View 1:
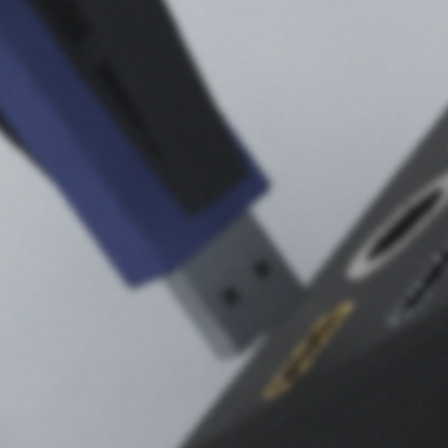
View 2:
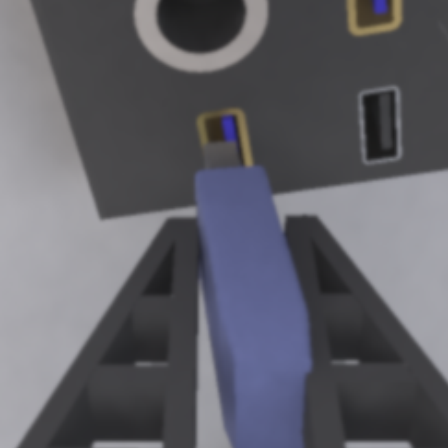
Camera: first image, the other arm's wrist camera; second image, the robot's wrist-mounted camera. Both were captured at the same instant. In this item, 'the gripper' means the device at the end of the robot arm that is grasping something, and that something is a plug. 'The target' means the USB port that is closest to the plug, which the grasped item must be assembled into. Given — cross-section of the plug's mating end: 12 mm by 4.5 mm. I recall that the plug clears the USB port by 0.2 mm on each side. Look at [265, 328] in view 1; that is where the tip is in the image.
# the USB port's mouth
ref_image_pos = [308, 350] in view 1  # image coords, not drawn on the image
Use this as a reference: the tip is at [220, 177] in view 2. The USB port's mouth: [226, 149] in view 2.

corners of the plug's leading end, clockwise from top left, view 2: [203, 142], [235, 140], [236, 210], [206, 213]

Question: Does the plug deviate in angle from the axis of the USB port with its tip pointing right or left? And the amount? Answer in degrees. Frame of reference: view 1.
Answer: 8.7° left

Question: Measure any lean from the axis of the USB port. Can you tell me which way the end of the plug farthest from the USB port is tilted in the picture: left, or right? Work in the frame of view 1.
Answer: Right

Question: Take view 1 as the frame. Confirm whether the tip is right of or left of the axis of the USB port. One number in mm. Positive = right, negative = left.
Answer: -1.6

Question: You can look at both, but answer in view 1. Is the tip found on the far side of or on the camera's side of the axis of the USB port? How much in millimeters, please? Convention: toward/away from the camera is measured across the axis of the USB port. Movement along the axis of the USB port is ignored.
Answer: 0.3 mm to the far side

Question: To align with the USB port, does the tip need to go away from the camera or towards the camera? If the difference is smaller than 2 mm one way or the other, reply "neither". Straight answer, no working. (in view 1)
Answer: neither
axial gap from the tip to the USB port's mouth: 4.9 mm
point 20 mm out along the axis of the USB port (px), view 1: [181, 219]

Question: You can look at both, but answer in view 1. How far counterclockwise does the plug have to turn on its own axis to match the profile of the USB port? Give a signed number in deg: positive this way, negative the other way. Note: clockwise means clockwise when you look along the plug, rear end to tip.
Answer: 8.2
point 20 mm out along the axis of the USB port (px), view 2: [232, 240]

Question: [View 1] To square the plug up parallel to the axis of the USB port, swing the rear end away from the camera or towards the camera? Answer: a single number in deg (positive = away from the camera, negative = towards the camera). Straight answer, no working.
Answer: 0.4
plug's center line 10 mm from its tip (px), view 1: [213, 254]
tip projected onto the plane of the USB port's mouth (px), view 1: [296, 360]
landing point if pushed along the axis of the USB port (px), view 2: [219, 157]
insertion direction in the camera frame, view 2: [0.02, -0.69, 0.72]
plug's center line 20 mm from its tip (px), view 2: [237, 257]
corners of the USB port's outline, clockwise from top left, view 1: [322, 322], [348, 307], [292, 379], [267, 394]
